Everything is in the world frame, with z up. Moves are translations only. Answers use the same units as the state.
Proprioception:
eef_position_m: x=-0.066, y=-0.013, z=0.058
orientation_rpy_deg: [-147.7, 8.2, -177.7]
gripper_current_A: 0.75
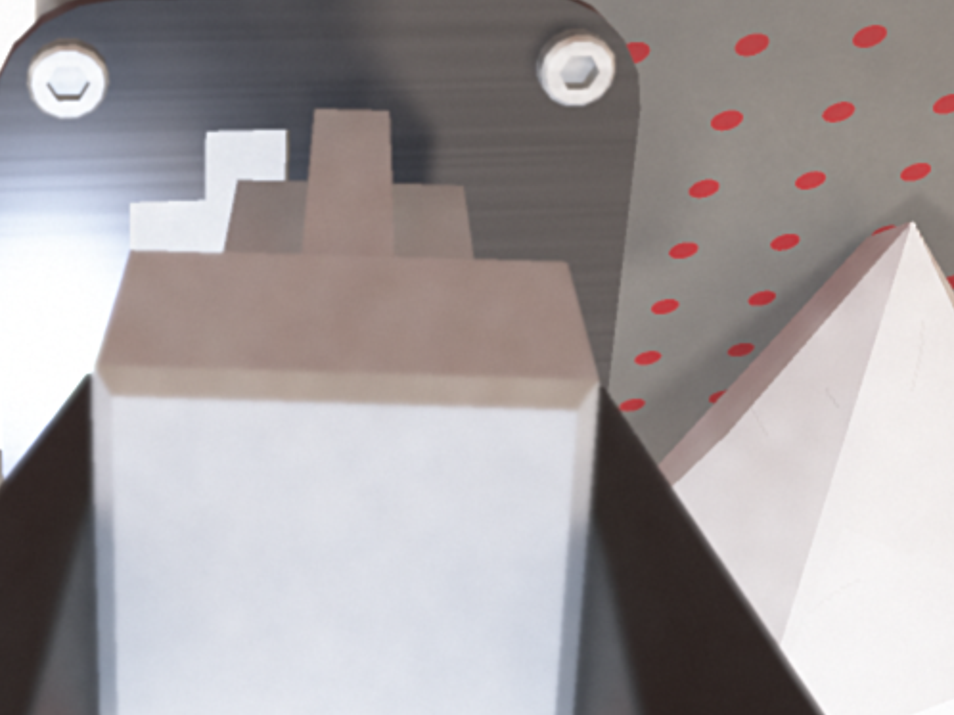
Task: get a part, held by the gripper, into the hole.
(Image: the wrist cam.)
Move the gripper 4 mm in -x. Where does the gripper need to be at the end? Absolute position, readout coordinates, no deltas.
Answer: x=-0.070, y=-0.013, z=0.058
